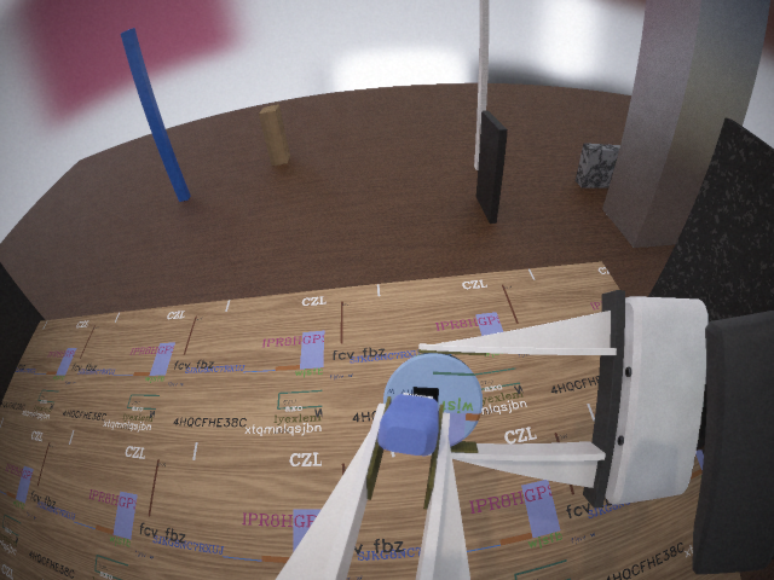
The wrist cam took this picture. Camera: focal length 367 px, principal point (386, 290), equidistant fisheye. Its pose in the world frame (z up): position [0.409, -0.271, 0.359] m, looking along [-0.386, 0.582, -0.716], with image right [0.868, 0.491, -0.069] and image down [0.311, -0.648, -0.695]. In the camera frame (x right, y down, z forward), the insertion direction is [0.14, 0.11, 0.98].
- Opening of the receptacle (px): (425, 394)
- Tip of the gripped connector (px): (417, 402)
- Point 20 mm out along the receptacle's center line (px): (423, 403)
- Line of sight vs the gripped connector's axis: 12°
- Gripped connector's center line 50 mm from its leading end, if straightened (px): (405, 437)
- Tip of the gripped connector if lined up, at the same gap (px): (423, 405)
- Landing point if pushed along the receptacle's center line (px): (420, 392)

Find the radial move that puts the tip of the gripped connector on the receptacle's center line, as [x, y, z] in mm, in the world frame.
[2.6, 0.3, -0.5]

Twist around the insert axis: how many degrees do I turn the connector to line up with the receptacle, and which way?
5°, counterclockwise

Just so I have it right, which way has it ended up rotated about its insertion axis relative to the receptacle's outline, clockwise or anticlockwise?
Clockwise

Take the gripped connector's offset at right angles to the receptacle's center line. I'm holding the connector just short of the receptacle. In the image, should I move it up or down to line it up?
down

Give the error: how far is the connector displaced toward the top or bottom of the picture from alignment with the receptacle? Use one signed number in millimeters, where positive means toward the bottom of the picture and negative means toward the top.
-1 mm

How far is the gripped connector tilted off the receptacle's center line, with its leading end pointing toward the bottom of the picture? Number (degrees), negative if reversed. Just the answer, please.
-1

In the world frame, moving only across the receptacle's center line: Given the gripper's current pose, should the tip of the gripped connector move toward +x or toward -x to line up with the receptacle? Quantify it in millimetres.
+x, 3 mm

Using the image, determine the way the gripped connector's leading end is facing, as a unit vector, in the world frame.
[-0.23, 0.58, -0.79]

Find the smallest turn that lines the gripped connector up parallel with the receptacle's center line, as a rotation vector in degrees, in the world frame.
[0, -1, 0]
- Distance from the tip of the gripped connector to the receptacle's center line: 3 mm
